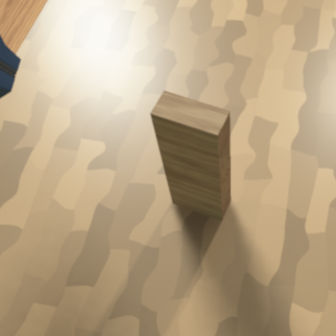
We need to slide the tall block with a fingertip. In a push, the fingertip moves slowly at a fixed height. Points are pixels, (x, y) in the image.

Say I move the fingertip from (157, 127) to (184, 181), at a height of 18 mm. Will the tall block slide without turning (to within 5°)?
No.

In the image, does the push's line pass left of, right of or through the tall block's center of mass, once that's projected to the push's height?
Left of it

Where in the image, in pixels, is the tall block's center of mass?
(196, 164)

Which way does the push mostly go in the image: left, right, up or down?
down
